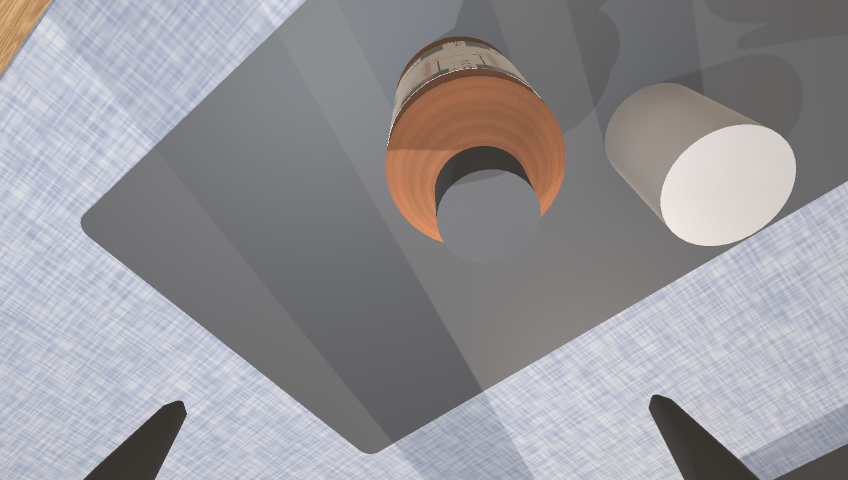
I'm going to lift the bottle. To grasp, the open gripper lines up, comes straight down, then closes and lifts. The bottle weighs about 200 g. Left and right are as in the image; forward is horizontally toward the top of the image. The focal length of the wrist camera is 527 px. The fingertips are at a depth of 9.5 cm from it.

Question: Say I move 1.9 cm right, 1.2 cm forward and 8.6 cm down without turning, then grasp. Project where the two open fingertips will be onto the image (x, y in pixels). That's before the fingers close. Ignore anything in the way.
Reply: (343, 171) and (611, 168)

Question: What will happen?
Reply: It's held firmly, and lifts cleanly.
